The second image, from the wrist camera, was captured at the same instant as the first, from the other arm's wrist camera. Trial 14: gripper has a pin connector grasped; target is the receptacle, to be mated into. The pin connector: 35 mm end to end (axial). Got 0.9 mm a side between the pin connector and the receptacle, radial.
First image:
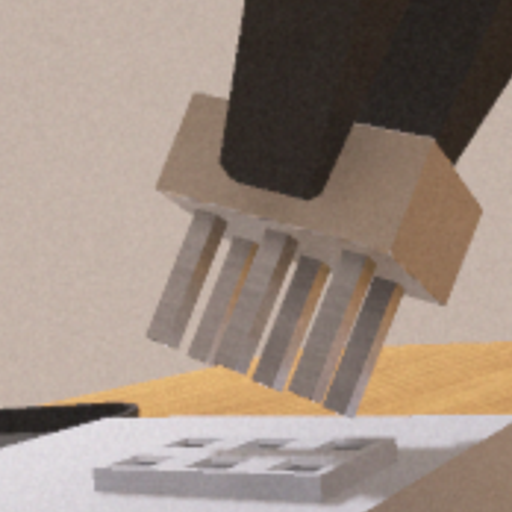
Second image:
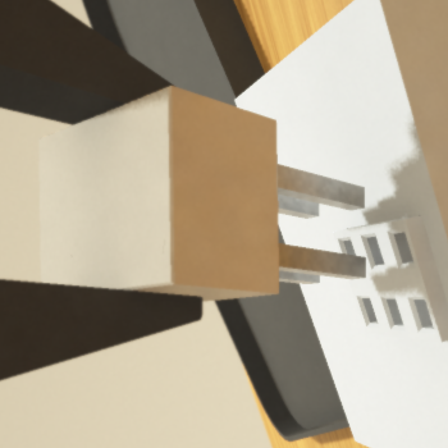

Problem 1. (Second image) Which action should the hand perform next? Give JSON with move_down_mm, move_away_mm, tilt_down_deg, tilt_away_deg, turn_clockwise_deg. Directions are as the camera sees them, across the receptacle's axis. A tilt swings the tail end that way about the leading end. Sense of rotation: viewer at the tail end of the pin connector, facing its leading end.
{"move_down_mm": 10.8, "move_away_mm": -3.6, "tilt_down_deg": 19, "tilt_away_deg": 22, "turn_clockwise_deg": 2}
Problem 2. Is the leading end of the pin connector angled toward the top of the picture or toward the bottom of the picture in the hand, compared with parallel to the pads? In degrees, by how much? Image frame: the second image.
0°
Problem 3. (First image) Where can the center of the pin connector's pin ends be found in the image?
(248, 377)
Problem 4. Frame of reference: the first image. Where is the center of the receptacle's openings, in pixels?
(242, 452)
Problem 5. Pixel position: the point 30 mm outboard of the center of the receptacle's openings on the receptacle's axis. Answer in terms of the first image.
(218, 223)
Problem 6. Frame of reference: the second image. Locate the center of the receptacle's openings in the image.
(383, 283)
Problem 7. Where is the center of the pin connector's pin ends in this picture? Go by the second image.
(313, 240)
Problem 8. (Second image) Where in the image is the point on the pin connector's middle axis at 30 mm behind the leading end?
(136, 210)
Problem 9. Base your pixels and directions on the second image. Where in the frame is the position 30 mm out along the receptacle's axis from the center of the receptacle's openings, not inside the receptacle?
(217, 335)
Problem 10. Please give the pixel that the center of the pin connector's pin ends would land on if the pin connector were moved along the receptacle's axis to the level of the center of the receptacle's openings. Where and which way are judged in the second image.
(356, 229)
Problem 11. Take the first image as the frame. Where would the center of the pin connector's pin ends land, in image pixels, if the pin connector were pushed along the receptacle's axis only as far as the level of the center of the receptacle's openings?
(254, 436)
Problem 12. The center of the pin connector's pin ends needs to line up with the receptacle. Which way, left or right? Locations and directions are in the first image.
Left
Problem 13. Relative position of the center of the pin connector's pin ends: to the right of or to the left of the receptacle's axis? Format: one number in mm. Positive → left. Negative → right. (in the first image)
-1.8
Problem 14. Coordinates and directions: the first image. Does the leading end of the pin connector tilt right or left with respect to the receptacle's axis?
Left
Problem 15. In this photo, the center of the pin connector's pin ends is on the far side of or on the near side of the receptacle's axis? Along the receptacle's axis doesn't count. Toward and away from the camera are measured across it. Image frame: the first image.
Far side
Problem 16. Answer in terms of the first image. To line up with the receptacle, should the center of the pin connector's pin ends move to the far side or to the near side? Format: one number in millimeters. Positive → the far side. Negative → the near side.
-11.2
